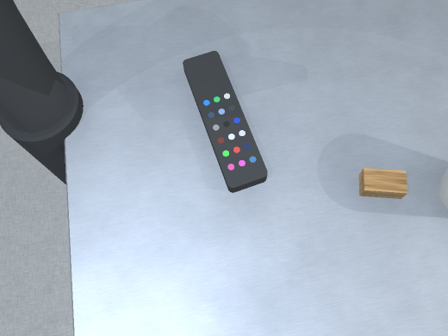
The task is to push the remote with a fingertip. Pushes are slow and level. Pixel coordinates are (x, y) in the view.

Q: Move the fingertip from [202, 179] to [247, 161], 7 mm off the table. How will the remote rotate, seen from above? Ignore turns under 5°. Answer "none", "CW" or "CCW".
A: CCW
